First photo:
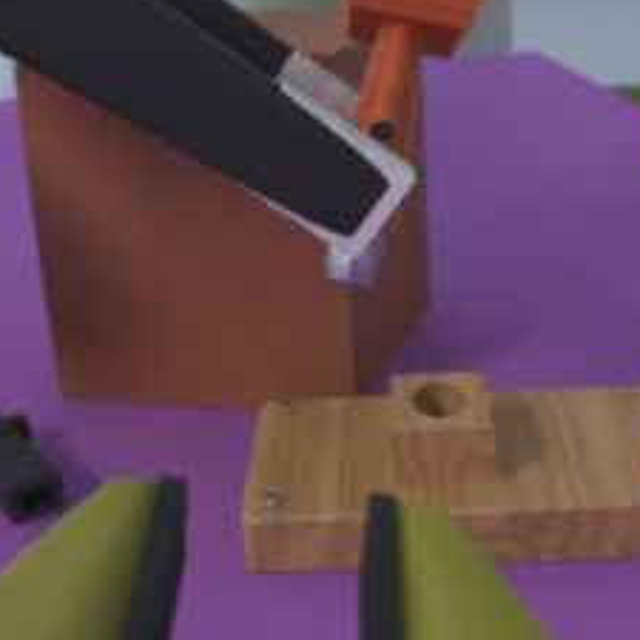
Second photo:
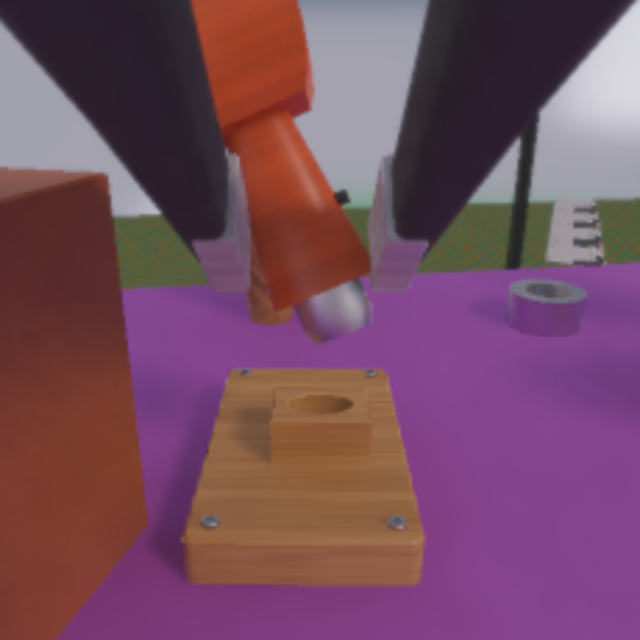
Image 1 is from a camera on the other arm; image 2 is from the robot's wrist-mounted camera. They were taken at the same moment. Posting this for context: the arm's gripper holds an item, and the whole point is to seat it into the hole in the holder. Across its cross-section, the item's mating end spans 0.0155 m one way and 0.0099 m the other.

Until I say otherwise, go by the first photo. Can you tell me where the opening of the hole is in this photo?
(440, 398)
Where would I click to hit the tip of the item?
(347, 283)
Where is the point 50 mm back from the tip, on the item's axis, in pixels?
(405, 17)
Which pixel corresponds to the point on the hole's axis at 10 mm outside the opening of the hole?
(438, 349)
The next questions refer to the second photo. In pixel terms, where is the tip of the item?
(343, 333)
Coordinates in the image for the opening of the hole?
(320, 403)
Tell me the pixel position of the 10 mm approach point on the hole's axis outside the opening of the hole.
(320, 366)
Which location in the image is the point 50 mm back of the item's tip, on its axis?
(249, 110)
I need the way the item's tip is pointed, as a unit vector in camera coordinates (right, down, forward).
[0.39, 0.91, 0.10]
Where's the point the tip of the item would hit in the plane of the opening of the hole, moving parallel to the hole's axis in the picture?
(341, 436)
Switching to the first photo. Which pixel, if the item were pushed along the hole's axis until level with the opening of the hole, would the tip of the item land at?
(355, 412)
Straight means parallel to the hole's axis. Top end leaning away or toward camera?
away
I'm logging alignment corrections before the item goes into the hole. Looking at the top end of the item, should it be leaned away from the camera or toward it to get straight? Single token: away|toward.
toward
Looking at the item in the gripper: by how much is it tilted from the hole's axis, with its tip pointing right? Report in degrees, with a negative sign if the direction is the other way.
-15
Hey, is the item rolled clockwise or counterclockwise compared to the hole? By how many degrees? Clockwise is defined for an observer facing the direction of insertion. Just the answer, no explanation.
0°
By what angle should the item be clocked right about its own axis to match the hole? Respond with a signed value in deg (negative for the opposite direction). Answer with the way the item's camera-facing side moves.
0
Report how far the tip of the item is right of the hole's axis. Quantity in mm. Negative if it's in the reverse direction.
-16.0
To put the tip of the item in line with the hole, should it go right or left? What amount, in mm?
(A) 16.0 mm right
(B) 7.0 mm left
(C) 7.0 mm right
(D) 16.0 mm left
A
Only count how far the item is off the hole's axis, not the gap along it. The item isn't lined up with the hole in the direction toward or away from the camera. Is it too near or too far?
Too near
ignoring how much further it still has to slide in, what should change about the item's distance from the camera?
make it farther
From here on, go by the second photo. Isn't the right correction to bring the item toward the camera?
No
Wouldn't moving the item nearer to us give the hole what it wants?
No
